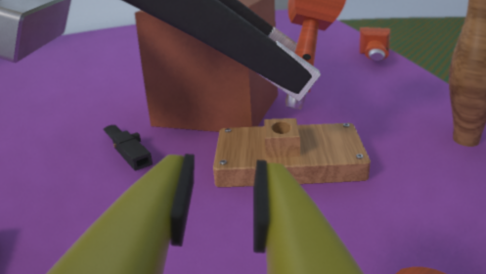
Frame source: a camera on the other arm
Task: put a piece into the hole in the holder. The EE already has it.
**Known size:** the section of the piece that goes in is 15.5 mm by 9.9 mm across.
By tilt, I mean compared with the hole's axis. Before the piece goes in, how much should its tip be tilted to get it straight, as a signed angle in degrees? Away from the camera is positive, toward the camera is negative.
+24.7°
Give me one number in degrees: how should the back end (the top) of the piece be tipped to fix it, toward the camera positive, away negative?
+24.7°
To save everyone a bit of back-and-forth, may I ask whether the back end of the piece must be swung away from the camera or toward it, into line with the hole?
Toward
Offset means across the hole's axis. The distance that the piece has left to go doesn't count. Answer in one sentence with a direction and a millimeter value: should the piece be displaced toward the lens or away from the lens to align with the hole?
It should be displaced 4.5 mm away from the lens.
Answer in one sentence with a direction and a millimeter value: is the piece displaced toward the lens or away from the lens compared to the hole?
It is displaced 4.5 mm toward the lens.
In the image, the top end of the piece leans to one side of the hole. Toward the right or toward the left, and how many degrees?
Toward the right, 13.3°
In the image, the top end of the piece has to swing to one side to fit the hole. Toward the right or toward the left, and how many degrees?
Toward the left, 13.3°
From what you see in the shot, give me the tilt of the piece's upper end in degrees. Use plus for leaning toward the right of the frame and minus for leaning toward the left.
13.3°
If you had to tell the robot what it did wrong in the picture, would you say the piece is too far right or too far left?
I'd say it's too far right.
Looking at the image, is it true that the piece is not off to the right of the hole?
No
